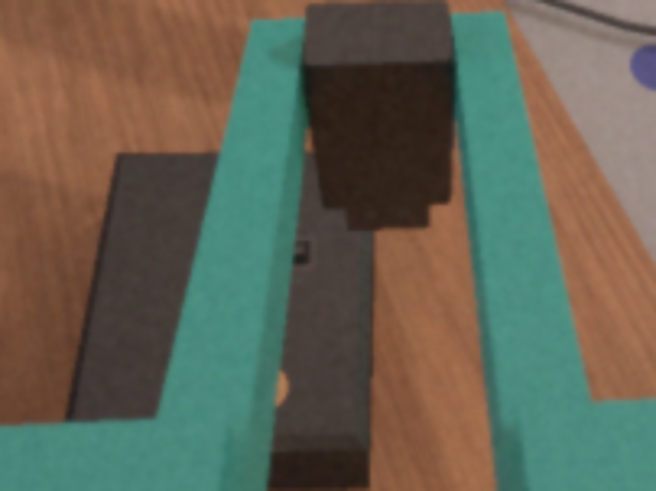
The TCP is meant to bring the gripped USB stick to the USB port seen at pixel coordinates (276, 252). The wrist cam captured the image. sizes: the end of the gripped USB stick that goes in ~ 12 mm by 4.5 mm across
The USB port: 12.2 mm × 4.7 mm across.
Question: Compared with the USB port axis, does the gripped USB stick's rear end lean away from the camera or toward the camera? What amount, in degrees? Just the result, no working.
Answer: toward, 7°
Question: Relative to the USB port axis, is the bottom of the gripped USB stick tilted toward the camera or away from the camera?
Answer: away
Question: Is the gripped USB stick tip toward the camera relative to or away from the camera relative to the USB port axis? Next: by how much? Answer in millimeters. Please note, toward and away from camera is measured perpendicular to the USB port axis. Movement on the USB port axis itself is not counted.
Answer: toward, 19.4 mm
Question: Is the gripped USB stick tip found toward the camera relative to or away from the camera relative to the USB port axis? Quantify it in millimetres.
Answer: toward, 19.4 mm
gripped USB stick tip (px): [388, 216]
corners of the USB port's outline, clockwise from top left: [242, 241], [311, 240], [309, 264], [240, 265]
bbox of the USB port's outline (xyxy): [240, 240, 311, 265]
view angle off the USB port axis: 31°
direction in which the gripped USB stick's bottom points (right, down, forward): [0.00, 0.60, 0.80]
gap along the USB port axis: 38.9 mm
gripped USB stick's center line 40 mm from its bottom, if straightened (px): [381, 42]
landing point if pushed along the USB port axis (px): [393, 338]
